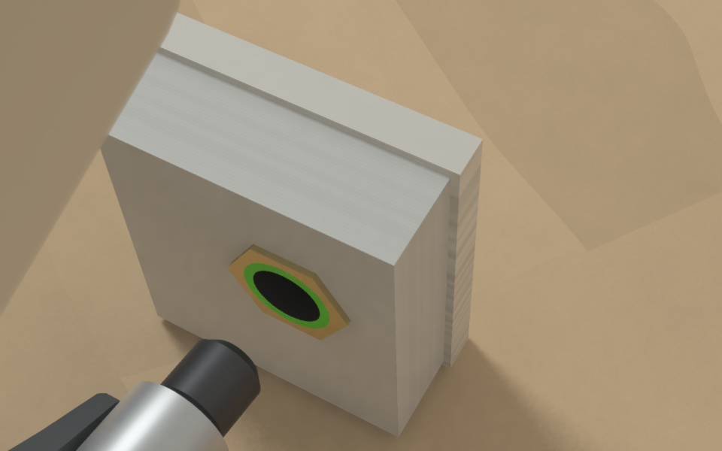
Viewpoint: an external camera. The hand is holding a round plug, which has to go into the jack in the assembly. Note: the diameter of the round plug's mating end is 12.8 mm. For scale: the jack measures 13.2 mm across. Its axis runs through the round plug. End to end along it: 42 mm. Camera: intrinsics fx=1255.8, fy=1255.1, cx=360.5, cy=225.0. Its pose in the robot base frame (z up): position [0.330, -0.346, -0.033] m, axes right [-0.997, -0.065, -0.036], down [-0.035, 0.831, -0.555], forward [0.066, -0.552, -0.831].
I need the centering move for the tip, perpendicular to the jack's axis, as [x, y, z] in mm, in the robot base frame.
[0.1, 0.0, -3.0]

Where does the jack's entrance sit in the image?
(286, 296)

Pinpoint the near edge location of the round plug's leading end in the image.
(241, 350)

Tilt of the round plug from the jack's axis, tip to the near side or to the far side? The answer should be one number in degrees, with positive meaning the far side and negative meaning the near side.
4.7

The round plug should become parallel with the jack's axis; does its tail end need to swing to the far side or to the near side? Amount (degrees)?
far side, 4.7°

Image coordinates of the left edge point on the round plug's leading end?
(213, 342)

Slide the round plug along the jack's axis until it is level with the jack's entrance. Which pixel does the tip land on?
(285, 287)

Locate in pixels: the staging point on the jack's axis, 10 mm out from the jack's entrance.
(254, 342)

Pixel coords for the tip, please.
(235, 359)

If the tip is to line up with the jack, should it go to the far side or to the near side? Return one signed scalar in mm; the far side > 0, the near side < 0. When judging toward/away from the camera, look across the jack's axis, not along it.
2.8

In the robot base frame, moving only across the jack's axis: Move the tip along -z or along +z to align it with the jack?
-z

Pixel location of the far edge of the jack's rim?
(277, 308)

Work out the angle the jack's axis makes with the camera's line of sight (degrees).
66.7°

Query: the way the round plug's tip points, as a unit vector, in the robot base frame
[-0.48, -0.87, -0.11]

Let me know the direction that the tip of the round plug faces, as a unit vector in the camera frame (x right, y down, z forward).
[0.54, -0.65, 0.54]

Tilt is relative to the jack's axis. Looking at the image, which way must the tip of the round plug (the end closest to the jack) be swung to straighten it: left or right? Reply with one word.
left

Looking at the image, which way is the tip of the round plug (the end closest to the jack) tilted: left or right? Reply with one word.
right

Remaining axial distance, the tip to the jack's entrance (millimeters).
15.4 mm

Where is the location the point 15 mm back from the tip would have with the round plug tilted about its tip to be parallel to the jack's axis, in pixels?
(182, 435)

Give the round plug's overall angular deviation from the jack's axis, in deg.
7.0°
